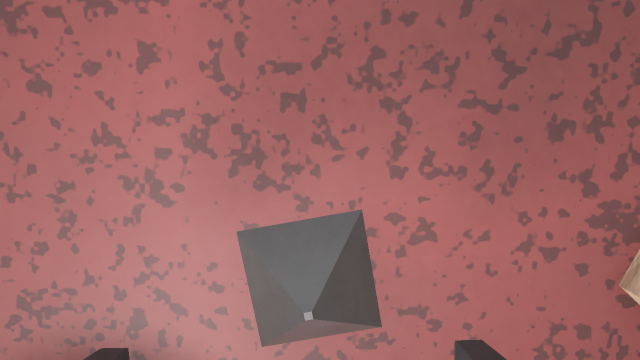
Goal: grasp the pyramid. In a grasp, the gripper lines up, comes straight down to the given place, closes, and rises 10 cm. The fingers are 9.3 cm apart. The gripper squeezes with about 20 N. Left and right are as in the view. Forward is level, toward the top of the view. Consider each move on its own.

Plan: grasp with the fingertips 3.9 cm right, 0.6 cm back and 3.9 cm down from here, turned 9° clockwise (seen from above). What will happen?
A finger hits the pyramid on the way in.

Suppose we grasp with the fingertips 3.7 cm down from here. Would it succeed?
No

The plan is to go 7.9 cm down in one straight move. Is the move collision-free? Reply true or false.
false
